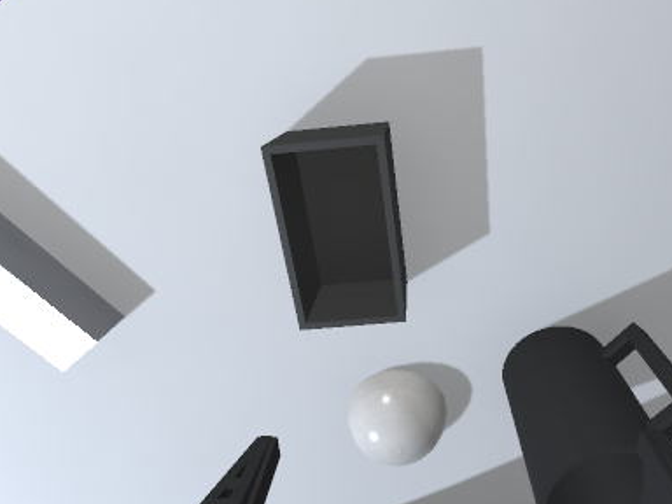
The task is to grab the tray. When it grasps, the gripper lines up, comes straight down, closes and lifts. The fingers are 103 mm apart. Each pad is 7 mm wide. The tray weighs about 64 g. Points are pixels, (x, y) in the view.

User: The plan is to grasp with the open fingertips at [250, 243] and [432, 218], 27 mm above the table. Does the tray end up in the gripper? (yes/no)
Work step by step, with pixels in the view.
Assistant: Way in: clear.
The fingers overlap it by 19 mm from their tips.
Width at the pads: 59 mm
Once gripped, the pads press on it head-on.
Weight: about 64 g
Center of mass: [346, 221], 2 mm horizontally from the middle of where it's gripped
The pads can hold that.
Answer: yes
